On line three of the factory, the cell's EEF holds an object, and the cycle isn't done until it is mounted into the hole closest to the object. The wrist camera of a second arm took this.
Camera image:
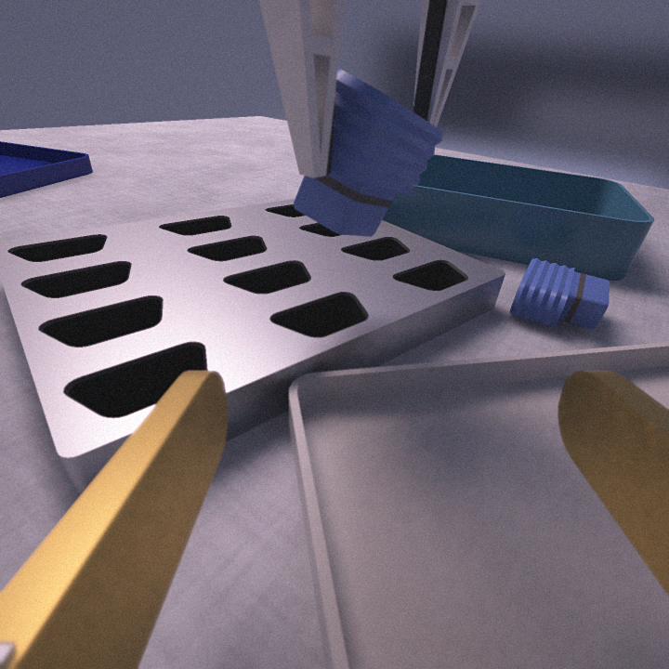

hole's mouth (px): [326, 314]
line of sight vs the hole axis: 59°
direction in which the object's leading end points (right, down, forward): [-0.43, 0.77, 0.47]
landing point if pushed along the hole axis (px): [334, 312]
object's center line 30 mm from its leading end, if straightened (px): [347, 118]

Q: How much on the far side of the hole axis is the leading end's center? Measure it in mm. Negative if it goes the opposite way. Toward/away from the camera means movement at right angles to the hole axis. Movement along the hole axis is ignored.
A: 2.2

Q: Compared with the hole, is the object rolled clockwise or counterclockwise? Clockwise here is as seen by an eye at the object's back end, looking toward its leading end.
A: counterclockwise

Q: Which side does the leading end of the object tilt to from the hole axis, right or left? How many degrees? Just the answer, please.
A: left, 21°

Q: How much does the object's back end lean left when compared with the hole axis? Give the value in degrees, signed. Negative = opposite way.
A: -21

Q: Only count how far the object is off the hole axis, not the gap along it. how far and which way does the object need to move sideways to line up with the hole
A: 2.8 mm left
